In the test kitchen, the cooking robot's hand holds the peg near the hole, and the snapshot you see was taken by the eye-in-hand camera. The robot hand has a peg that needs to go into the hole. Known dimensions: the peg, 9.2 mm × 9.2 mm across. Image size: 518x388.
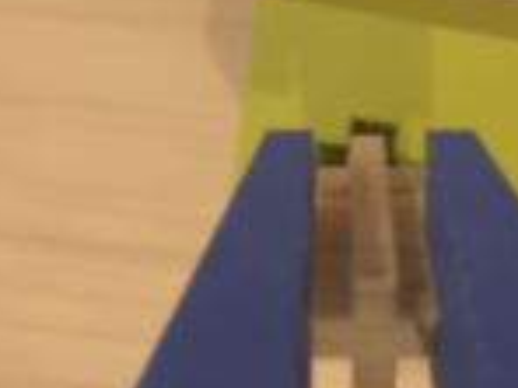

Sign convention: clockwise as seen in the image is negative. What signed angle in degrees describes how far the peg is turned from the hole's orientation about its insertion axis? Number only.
9
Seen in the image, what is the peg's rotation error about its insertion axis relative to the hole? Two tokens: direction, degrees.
anticlockwise 9
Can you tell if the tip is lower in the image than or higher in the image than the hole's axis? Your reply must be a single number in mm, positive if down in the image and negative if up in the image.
0
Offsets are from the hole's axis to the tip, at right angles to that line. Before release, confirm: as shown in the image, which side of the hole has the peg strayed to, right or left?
Right
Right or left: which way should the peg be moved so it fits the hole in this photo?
left
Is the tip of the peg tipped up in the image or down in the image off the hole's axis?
Up
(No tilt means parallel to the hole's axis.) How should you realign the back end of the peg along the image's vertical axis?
Tilt it up
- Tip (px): (365, 182)
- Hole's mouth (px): (366, 174)
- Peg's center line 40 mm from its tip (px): (373, 313)
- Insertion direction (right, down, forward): [0.23, -0.21, 0.95]
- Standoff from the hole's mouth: 4 mm
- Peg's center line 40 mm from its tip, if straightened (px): (249, 282)
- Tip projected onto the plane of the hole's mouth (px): (374, 175)
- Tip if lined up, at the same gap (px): (357, 181)
